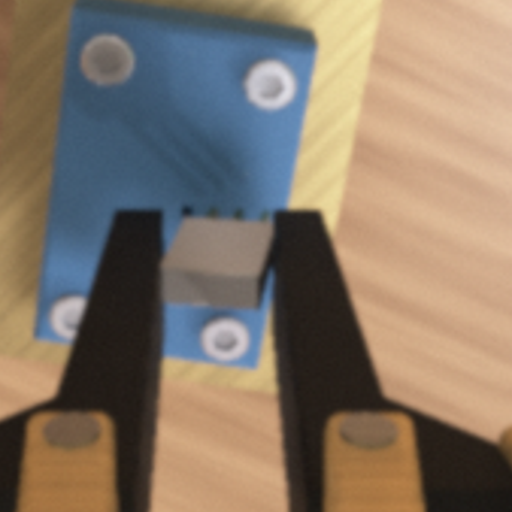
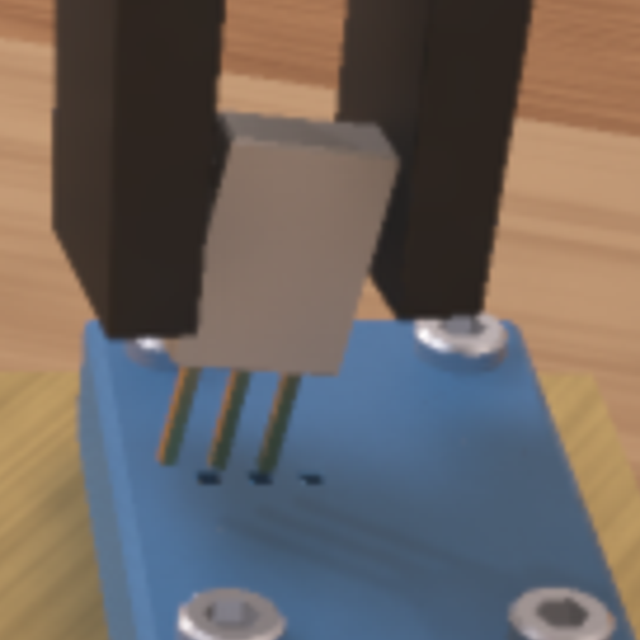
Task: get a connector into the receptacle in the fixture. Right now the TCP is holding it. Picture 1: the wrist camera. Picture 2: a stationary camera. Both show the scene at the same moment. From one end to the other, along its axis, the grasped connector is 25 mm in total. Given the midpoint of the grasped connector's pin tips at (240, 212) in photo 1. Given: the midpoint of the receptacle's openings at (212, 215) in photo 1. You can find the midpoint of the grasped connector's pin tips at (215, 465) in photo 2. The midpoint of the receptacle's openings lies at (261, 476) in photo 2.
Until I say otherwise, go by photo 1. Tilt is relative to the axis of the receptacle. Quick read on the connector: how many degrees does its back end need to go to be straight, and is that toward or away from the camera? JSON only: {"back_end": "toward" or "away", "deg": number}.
{"back_end": "away", "deg": 2}

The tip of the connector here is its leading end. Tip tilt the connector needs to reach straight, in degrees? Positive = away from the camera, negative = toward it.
-2°

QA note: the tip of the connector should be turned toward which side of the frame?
Left

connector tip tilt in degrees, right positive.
9

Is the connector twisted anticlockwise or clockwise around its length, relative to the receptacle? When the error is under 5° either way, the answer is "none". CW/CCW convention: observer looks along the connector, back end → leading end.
anticlockwise

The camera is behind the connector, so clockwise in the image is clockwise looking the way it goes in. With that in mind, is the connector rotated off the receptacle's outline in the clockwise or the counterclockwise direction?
It's rotated off in the counterclockwise direction.
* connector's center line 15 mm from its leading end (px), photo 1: (222, 256)
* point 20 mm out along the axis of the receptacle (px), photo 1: (212, 279)
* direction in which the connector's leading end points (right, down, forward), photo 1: [0.16, -0.32, 0.94]
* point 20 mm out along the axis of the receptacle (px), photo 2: (286, 210)
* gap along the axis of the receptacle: 2.0 mm
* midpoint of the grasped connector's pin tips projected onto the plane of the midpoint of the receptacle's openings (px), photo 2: (213, 491)
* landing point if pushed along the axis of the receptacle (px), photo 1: (239, 207)

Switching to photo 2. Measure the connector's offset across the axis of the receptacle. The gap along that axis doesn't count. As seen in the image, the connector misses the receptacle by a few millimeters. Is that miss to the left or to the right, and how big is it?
To the left, 3.1 mm

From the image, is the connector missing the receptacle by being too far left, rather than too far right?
Yes

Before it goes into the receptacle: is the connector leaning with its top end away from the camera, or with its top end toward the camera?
away

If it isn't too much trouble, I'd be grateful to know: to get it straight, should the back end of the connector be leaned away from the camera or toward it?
Toward
